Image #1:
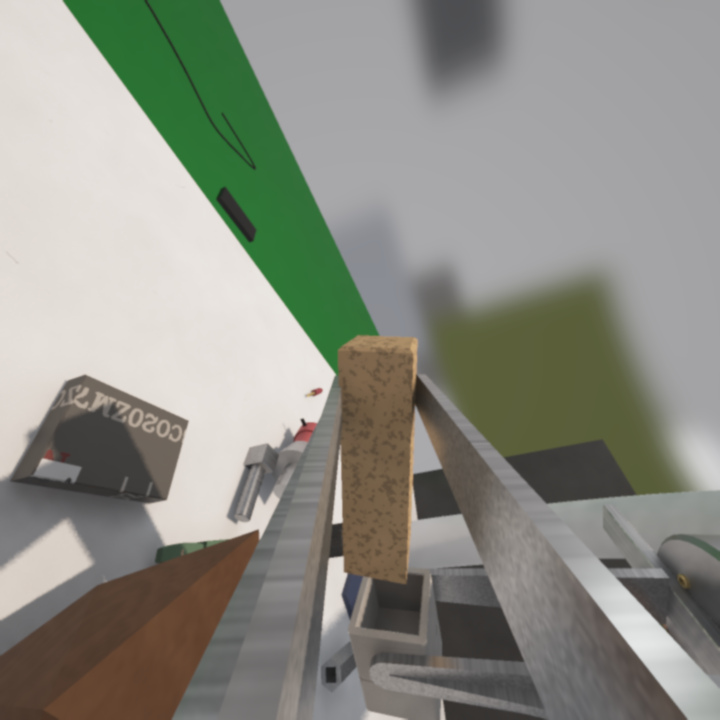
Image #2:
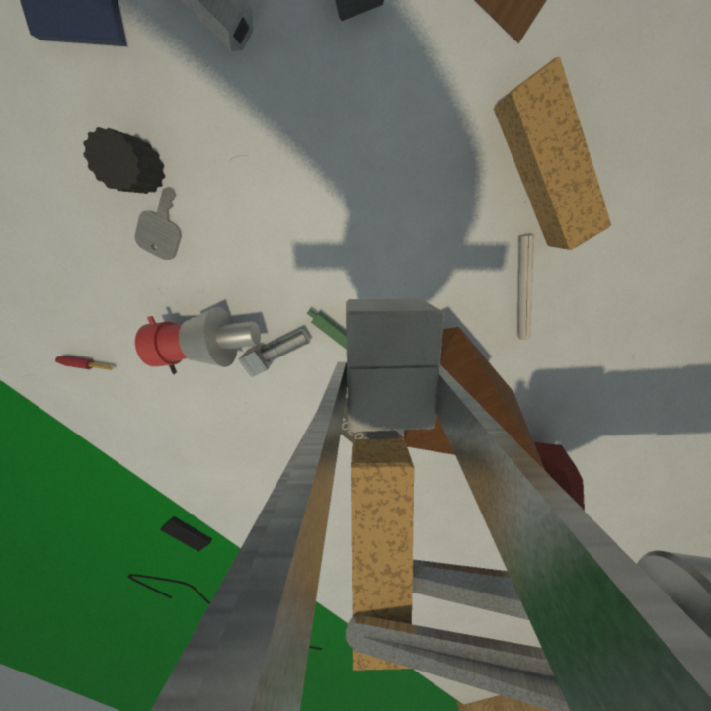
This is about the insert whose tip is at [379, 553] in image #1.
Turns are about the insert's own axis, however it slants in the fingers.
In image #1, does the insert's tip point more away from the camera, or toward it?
Away
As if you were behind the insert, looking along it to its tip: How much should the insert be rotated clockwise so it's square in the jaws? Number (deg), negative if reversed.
-14
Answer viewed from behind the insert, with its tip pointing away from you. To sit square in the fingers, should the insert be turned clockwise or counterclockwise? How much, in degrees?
Counterclockwise, 14°
